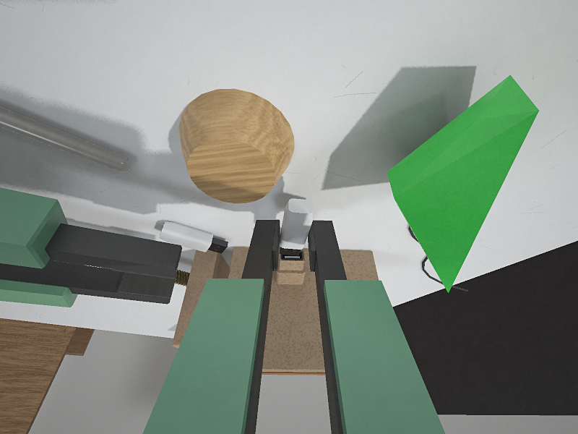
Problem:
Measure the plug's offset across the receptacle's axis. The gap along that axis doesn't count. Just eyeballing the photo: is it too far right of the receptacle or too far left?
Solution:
It's too far left.
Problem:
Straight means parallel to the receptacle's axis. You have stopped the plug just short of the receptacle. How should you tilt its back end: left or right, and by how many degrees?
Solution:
Left, 4.4°
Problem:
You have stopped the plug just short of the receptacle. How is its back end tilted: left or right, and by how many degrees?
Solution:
Right, 4.4°
